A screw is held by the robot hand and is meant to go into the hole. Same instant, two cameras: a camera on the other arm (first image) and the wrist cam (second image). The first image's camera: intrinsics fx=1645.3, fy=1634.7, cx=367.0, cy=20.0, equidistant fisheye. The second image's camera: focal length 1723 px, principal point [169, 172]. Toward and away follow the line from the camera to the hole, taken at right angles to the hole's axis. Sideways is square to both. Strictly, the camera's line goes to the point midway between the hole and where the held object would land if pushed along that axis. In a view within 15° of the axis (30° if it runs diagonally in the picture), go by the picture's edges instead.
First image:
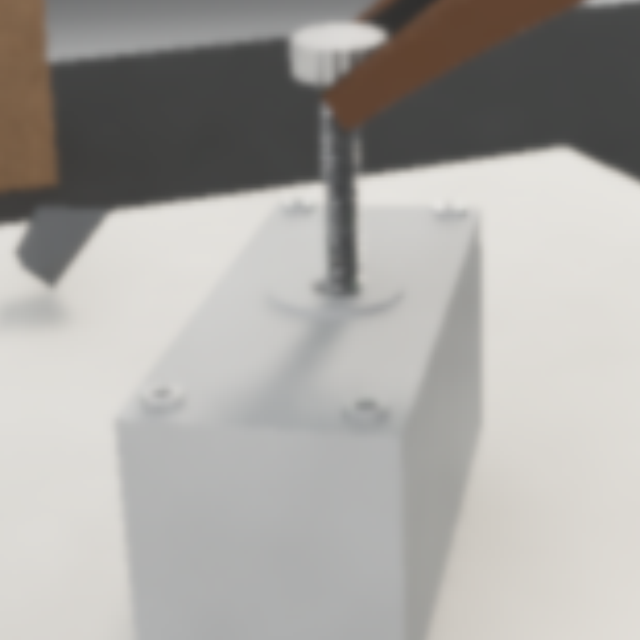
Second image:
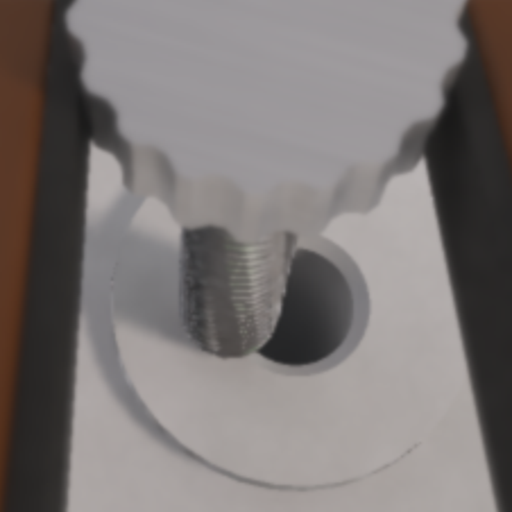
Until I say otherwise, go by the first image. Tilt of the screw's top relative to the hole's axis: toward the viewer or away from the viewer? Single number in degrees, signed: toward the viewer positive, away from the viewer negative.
4
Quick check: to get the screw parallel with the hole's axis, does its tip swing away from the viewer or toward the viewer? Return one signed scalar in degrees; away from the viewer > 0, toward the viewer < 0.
-4
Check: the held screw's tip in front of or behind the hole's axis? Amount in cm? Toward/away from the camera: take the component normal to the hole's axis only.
In front, 0.39 cm
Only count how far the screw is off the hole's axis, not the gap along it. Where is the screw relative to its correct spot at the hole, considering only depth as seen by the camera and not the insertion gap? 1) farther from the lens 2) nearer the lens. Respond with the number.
2
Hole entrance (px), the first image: [336, 285]
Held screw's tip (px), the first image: [344, 292]
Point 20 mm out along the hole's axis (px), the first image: [332, 169]
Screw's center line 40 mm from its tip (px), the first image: [338, 55]
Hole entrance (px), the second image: [295, 302]
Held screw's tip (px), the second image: [228, 311]
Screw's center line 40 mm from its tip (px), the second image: [263, 37]
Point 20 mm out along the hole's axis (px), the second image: [352, 195]
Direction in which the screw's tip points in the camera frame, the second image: [0.00, 0.33, 0.94]
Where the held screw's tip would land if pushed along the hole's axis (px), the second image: [228, 312]
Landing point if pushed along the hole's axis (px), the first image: [344, 294]
